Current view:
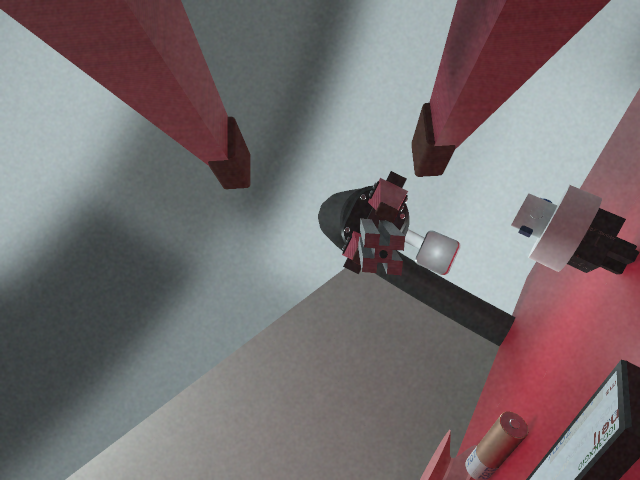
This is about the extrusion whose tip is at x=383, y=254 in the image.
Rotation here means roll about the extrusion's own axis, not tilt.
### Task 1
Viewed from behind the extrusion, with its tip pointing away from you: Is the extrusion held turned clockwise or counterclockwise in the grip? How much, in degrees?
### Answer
clockwise, 21°

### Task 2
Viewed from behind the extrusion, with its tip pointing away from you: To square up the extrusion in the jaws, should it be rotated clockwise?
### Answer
no

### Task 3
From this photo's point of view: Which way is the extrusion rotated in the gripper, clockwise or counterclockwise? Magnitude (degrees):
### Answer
counterclockwise, 21°

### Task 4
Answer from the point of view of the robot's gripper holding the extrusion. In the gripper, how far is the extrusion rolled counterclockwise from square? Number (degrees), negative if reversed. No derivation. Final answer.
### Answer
-21
